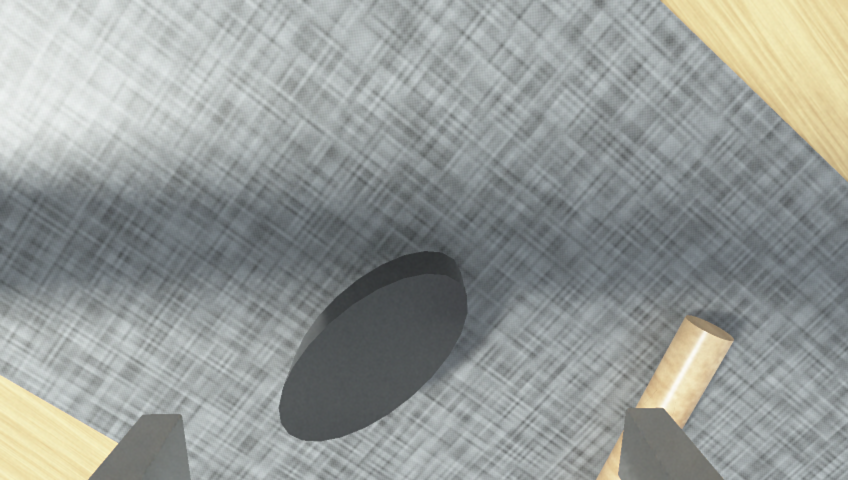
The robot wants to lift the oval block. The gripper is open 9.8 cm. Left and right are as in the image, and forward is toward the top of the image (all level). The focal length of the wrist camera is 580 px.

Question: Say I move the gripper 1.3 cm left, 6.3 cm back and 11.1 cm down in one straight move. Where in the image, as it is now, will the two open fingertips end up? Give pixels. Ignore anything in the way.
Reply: (265, 410) and (488, 407)

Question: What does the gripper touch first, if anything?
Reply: The table

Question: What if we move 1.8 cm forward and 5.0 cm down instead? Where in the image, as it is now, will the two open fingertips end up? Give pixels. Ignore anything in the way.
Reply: (239, 289) and (568, 287)
